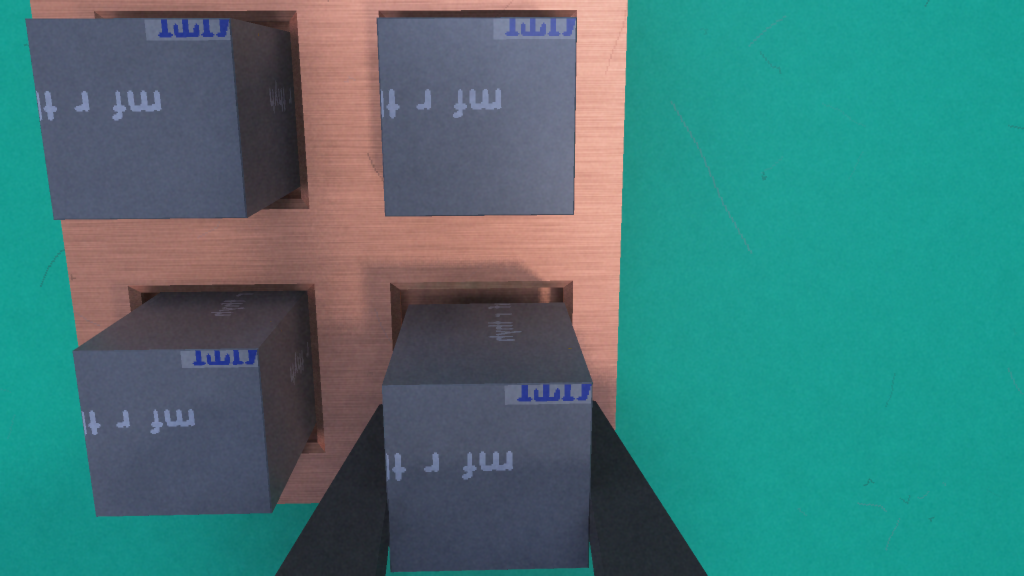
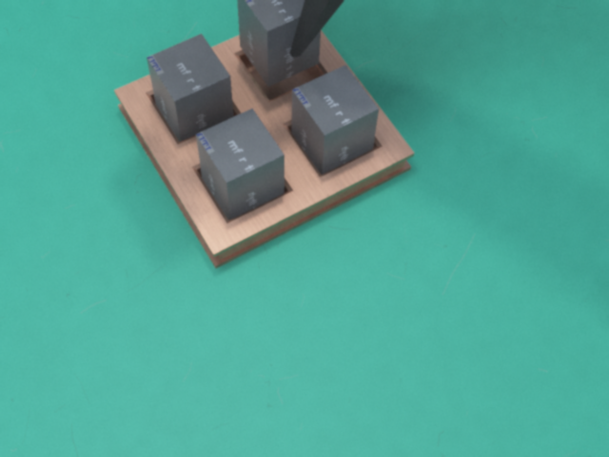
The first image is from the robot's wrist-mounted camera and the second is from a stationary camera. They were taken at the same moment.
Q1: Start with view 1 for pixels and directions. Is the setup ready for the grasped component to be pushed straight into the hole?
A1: Yes. It's lined up and straight, so push it straight in.
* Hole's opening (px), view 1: (483, 368)
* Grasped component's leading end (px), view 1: (487, 376)
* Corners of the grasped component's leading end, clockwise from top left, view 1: (408, 304), (564, 302), (562, 445), (413, 447)
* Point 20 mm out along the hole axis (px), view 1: (482, 401)
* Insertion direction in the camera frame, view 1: [-0.03, -0.24, 0.97]
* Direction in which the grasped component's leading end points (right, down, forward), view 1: [-0.03, -0.24, 0.97]
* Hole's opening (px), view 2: (281, 63)
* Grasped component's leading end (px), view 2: (279, 55)
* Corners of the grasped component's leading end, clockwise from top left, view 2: (239, 46), (289, 24), (319, 63), (268, 87)
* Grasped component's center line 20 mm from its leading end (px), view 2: (279, 32)
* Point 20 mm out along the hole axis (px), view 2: (281, 41)
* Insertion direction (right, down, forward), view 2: [-0.02, 0.47, 0.88]
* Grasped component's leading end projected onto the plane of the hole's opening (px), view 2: (279, 62)
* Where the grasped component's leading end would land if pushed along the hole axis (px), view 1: (487, 365)
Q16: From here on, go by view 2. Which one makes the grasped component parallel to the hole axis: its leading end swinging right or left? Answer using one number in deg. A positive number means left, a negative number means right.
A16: 0
